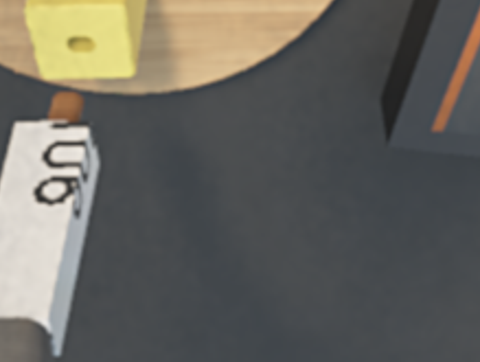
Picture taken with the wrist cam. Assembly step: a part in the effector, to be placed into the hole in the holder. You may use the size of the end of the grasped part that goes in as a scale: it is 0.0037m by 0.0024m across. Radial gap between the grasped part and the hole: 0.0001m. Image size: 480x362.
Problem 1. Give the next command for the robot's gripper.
It's lined up and straight, so guide it straight in.
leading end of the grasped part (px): (68, 99)
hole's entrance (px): (81, 44)
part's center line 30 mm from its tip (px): (22, 299)
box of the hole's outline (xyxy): [66, 36, 95, 52]
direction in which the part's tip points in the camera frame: [0.01, -0.72, 0.69]
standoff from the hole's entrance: 11.1 mm
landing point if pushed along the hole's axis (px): (81, 44)
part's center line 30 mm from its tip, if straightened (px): (22, 299)
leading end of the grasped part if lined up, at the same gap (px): (68, 99)
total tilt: 0°
